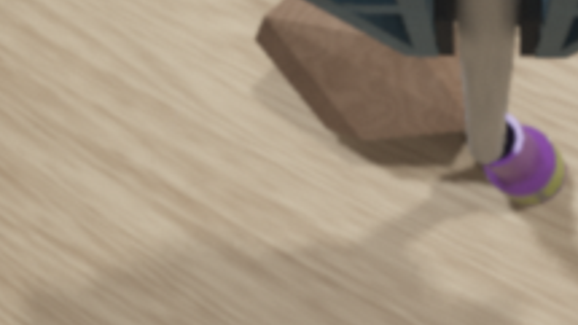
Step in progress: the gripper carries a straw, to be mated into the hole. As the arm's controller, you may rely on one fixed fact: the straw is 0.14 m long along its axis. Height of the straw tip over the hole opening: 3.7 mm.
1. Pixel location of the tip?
(485, 146)
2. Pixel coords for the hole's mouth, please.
(494, 138)
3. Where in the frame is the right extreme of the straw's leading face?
(502, 146)
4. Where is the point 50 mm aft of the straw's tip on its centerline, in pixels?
(486, 108)
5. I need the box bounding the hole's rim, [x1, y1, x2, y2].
[472, 116, 517, 161]
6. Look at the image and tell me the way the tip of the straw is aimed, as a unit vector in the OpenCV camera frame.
[0.01, 0.29, 0.96]
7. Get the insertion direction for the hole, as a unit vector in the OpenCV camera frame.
[0.22, 0.29, 0.93]
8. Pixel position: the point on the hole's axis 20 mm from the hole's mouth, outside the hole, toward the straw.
(478, 124)
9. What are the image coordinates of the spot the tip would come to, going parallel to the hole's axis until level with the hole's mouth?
(488, 148)
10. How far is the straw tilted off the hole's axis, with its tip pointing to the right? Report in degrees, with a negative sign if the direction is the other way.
-12
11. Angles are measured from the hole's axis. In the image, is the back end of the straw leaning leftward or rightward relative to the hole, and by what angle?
Rightward, 12°
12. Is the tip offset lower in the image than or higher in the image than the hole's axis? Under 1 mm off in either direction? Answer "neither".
lower
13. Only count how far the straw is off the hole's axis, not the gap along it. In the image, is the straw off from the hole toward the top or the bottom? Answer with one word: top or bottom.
bottom
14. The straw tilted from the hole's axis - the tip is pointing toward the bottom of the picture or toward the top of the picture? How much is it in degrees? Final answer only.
up, 1°
